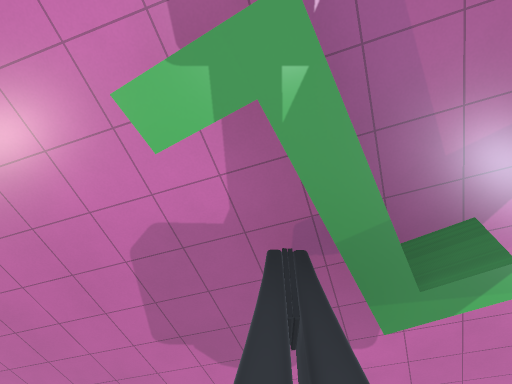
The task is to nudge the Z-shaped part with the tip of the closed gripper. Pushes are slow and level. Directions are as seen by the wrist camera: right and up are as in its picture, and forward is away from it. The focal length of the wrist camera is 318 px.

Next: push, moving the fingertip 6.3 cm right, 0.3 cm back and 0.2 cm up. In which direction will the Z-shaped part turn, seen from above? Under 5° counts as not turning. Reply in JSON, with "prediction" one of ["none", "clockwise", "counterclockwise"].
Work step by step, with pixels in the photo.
The push goes from [286, 263] to [451, 259].
In the photo, it goes mostly right.
The center of mass is at [344, 191]. Projected to the push's height, it's at [342, 187].
The push's line passes below the center of mass.
Pushing right, below the center of mass, turns it counterclockwise.
Answer: {"prediction": "counterclockwise"}
